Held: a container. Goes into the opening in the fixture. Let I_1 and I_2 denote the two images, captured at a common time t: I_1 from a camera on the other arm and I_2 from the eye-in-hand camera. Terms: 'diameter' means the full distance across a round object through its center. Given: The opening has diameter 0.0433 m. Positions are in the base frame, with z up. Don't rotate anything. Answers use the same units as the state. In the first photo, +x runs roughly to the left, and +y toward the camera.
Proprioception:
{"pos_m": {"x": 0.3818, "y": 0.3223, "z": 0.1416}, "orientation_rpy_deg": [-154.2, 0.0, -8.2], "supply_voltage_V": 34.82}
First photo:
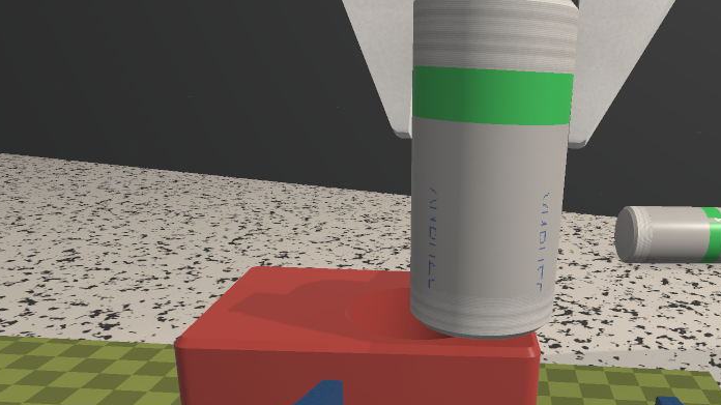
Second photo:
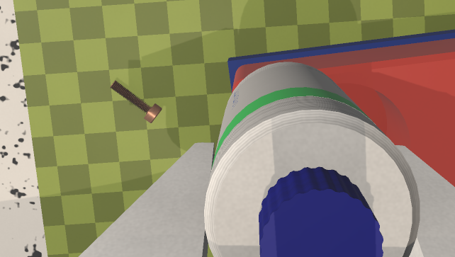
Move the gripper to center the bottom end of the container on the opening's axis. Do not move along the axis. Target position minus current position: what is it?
{"x": 0.0175, "y": -0.0117, "z": 0.0000}
